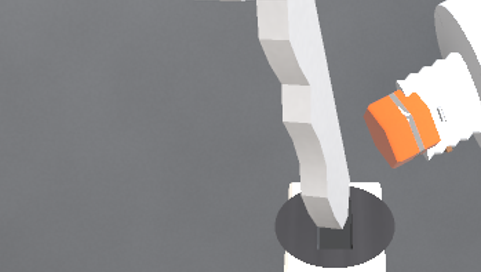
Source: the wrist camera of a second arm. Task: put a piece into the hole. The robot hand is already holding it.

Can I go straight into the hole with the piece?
No. Swing the piece's back end 9° right, pivoting on its tip. Turn it 18° counterclockwise, as seen from its back end. Then slide it straight in.
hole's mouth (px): (334, 224)
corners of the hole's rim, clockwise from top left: (318, 200), (351, 200), (352, 249), (317, 249)
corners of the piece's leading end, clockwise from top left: (323, 213), (347, 216), (342, 229), (317, 226)
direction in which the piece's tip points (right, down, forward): [0.16, 0.76, 0.63]
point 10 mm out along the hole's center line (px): (334, 149)
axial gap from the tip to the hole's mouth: 0.4 mm
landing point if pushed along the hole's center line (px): (332, 224)
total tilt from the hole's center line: 9°
